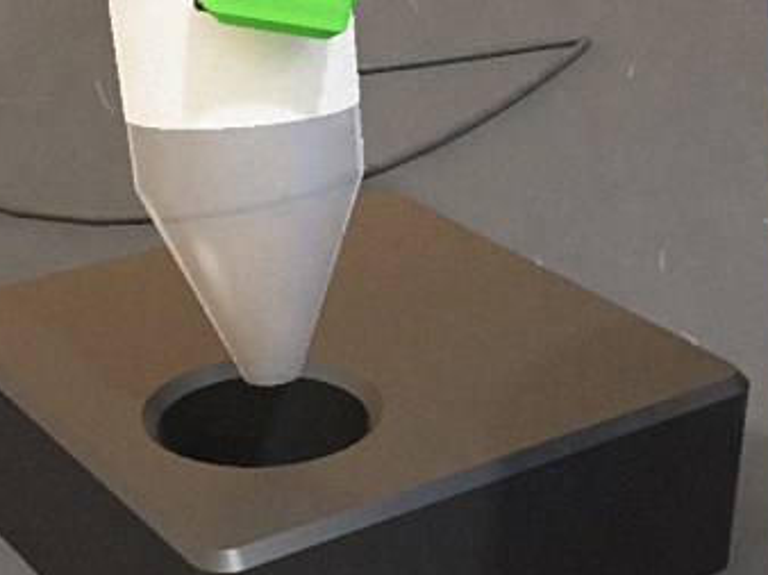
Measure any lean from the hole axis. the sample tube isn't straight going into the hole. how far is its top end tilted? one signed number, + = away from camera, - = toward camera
+9°

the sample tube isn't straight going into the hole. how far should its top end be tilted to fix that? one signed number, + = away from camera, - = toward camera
-9°

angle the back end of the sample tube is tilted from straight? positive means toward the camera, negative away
-9°

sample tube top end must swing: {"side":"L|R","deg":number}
{"side":"R","deg":2}

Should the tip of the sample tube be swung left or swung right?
It should be swung left.

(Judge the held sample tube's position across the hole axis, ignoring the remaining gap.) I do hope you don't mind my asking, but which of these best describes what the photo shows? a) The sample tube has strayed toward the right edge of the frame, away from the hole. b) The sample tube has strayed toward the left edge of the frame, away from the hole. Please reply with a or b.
a

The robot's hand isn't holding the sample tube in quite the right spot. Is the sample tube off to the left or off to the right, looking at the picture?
It's off to the right.

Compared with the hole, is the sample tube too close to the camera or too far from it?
Too close

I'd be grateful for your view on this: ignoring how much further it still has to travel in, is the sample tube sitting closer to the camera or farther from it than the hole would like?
closer

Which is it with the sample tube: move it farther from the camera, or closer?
Move it farther from the camera, 10 mm.
